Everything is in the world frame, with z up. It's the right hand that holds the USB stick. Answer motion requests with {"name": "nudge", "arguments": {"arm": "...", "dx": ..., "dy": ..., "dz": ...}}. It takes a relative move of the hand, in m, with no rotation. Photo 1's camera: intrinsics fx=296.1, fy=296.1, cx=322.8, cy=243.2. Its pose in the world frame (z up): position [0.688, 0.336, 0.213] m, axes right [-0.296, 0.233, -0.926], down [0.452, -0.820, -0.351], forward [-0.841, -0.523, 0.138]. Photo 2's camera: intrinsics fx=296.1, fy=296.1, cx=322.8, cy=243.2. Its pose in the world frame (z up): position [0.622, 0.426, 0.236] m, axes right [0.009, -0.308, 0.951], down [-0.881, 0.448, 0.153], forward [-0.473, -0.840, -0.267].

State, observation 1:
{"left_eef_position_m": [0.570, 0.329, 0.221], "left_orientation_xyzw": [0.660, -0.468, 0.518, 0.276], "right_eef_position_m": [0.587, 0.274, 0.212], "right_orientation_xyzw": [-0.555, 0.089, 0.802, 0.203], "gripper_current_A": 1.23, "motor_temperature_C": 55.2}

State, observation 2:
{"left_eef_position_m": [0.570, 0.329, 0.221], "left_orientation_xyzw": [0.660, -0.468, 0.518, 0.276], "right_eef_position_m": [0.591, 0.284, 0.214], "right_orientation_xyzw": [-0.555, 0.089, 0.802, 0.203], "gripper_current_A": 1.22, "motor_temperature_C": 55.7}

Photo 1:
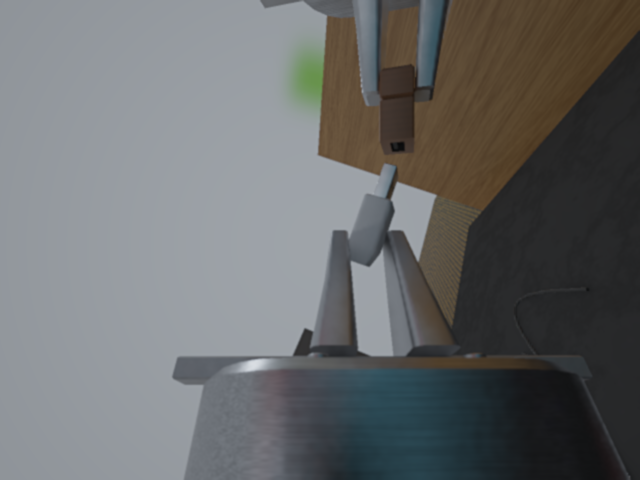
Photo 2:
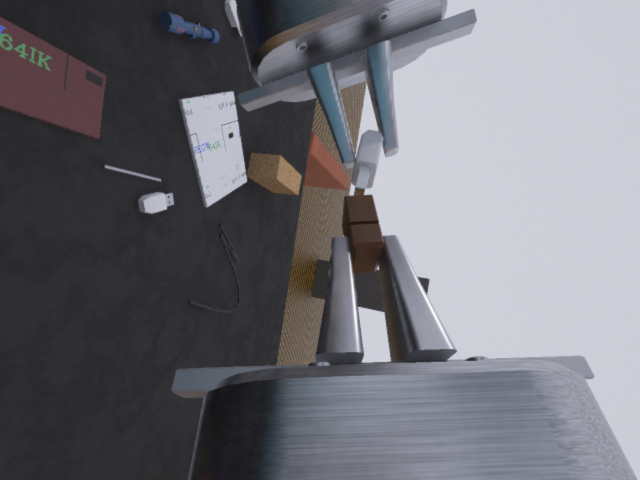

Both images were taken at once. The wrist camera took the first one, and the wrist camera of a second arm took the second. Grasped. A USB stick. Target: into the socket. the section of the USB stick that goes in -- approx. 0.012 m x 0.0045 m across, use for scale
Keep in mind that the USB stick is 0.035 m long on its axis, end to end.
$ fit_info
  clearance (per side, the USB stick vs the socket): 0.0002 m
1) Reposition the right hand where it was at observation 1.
{"name": "nudge", "arguments": {"arm": "right", "dx": -0.004, "dy": -0.010, "dz": -0.002}}

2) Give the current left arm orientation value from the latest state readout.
[0.660, -0.468, 0.518, 0.276]

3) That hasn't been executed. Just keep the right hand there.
{"name": "nudge", "arguments": {"arm": "right", "dx": 0.000, "dy": 0.000, "dz": 0.000}}

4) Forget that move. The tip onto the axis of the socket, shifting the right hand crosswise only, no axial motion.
{"name": "nudge", "arguments": {"arm": "right", "dx": 0.000, "dy": 0.001, "dz": -0.002}}
